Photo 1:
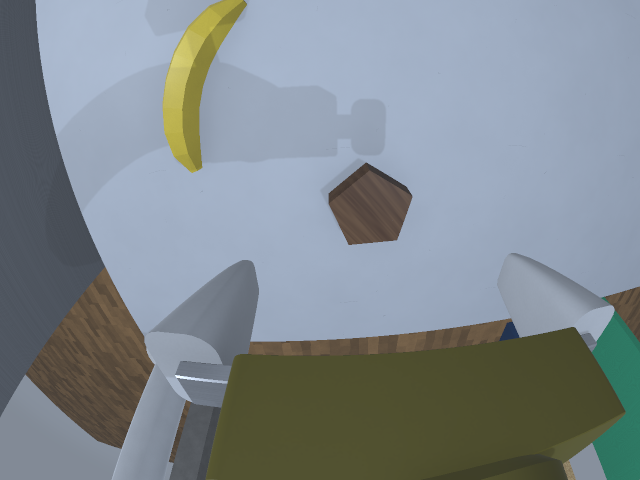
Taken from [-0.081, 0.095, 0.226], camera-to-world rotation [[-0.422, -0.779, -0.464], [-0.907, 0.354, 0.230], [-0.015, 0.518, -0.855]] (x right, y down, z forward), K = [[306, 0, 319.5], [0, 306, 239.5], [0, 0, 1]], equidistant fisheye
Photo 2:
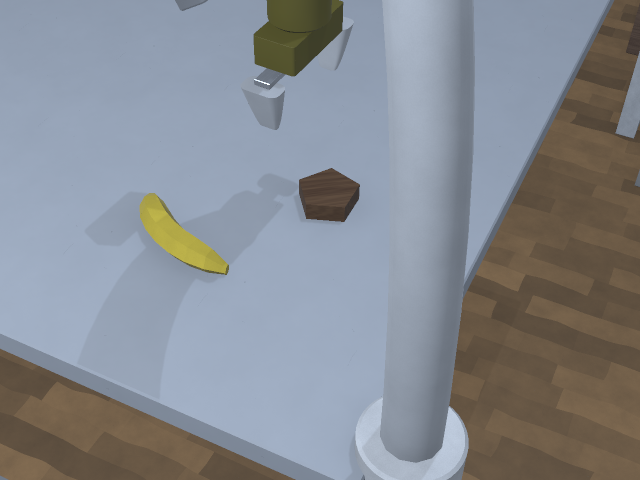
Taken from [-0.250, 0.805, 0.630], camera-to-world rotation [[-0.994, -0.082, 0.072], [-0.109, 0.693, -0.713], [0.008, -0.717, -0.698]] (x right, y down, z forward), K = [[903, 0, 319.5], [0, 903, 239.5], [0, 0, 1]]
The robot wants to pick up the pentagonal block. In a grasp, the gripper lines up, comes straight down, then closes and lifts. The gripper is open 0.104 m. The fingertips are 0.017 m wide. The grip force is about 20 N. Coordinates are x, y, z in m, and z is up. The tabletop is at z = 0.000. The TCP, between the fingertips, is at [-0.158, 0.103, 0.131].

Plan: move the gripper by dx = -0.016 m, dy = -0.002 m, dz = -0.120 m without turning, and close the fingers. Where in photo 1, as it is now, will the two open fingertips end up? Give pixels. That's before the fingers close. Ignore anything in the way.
[300, 192] and [434, 191]

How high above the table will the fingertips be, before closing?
0.012 m

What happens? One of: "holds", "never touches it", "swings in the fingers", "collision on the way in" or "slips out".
holds
